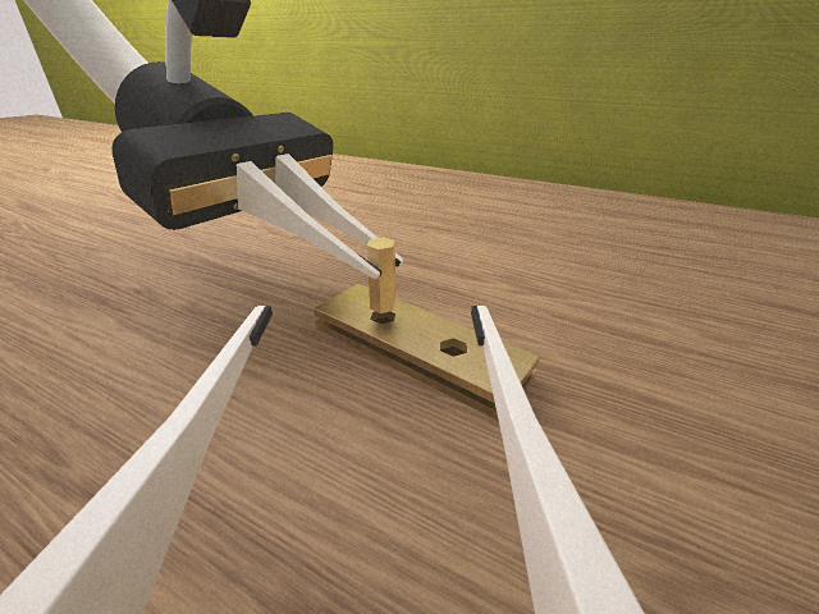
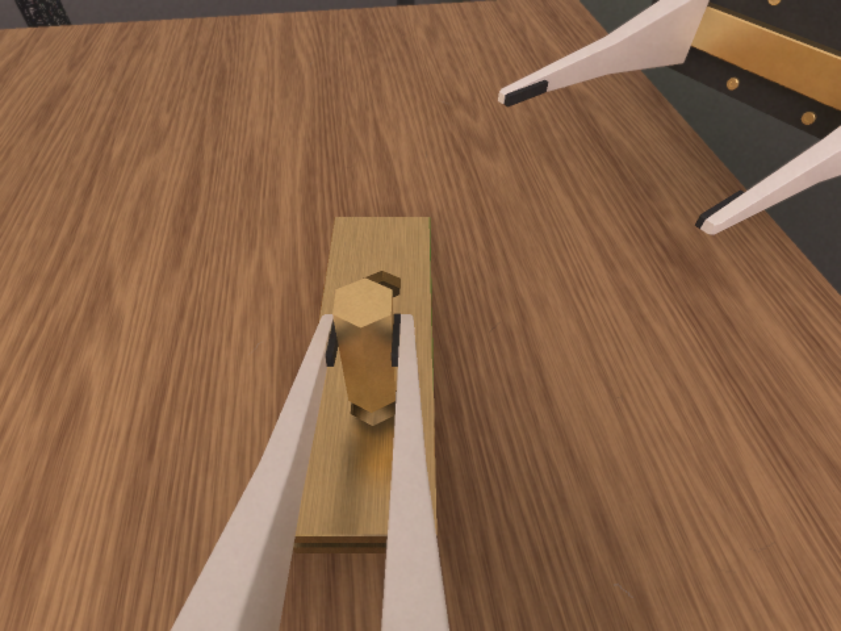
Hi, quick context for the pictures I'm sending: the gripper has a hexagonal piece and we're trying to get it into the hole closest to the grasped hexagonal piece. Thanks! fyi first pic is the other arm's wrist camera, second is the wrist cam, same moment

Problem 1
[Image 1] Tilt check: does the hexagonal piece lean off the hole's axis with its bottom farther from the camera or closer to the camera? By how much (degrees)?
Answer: 0 degrees
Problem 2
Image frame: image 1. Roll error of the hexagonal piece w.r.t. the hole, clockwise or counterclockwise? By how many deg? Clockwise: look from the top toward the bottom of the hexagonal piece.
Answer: 0 degrees
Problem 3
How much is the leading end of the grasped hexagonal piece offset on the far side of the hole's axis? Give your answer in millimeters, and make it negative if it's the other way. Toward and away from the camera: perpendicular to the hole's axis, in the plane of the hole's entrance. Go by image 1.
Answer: 0
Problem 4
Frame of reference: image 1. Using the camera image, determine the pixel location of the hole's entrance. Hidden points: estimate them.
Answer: [383, 316]
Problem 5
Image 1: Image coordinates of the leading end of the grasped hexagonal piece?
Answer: [383, 306]
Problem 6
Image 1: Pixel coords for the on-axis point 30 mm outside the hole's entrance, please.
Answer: [381, 274]
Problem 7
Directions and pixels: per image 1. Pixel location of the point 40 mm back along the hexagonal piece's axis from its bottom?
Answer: [381, 246]
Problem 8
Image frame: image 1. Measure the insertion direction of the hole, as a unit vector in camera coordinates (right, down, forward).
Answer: [-0.01, 0.85, 0.53]
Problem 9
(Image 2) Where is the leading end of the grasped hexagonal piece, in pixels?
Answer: [372, 389]
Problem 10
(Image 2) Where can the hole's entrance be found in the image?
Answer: [374, 402]
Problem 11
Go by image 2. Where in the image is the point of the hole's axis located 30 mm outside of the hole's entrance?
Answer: [367, 348]
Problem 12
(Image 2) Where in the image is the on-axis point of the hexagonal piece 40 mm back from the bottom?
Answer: [363, 306]
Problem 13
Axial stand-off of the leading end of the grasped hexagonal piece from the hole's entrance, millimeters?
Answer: 8 mm
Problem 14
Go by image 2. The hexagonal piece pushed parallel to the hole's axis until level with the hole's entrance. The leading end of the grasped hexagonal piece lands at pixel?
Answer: [374, 401]
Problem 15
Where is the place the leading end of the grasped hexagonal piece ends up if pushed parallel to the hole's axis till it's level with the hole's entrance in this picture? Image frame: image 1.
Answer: [383, 316]
